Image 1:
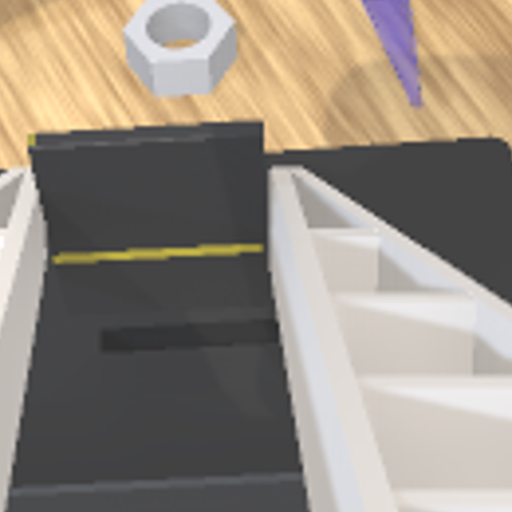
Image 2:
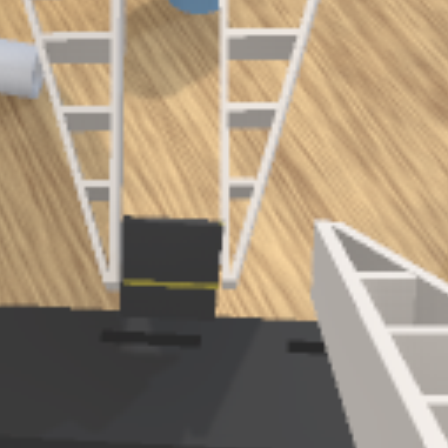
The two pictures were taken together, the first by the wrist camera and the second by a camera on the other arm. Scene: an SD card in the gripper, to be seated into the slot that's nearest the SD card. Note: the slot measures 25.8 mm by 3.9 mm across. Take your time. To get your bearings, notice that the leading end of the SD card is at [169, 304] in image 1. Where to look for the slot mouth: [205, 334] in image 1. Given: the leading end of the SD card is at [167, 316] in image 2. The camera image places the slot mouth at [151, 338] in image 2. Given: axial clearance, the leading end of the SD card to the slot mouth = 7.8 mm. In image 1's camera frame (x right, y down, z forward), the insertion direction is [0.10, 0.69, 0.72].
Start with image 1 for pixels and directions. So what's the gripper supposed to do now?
Swing the SD card's tail end 8° away from the camera, pivoting on its leading end. Move the SD card 3.8 mm right and 1.3 mm away from the camera. Then push it straight in.
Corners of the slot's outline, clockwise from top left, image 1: [100, 329], [310, 316], [312, 340], [99, 353]
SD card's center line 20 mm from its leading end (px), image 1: [154, 203]
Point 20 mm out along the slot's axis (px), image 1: [191, 220]
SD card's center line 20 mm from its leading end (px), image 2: [171, 257]
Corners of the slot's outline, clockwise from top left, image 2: [101, 330], [201, 335], [201, 347], [100, 342]
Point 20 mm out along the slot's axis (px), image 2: [154, 290]
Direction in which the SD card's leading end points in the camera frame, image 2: [-0.03, 0.73, 0.68]
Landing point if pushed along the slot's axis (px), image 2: [165, 334]
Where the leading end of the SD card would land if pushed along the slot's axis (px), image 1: [175, 346]
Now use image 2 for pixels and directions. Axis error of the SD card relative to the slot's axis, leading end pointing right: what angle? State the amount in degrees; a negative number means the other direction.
1
